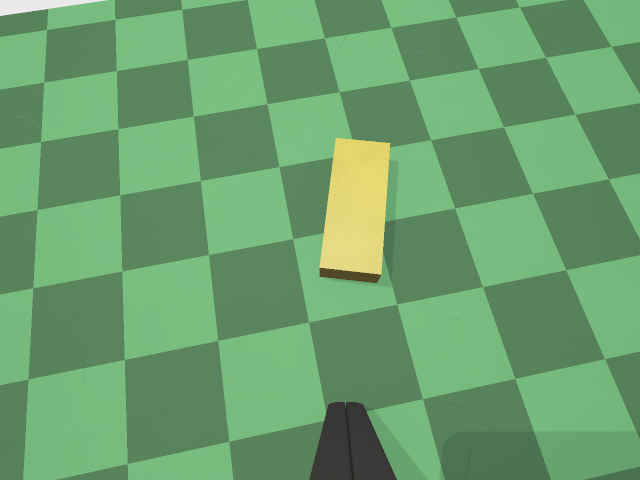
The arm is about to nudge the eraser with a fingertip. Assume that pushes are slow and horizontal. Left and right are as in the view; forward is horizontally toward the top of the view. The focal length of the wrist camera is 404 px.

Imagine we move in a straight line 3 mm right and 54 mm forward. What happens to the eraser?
It slides along with almost no turn.

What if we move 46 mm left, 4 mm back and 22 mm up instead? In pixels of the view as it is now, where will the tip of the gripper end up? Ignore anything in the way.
(166, 433)

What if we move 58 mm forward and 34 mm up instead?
(347, 183)

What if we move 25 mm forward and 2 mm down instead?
(343, 328)
